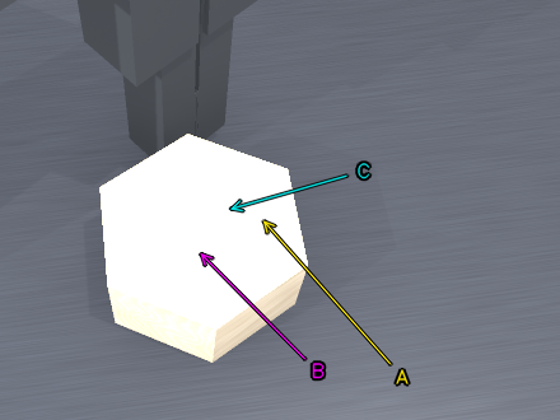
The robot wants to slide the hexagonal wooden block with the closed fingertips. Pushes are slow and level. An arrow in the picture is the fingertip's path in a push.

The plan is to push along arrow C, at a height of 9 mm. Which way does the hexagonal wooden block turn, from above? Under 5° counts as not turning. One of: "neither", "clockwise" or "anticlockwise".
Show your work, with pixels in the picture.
The push goes from (346, 175) to (231, 208).
In the picture, it goes mostly left.
The center of mass is at (200, 247). Projected to the push's height, it's at (199, 254).
The push's line passes above the center of mass.
Pushing left, above the center of mass, turns it counterclockwise.
Answer: anticlockwise
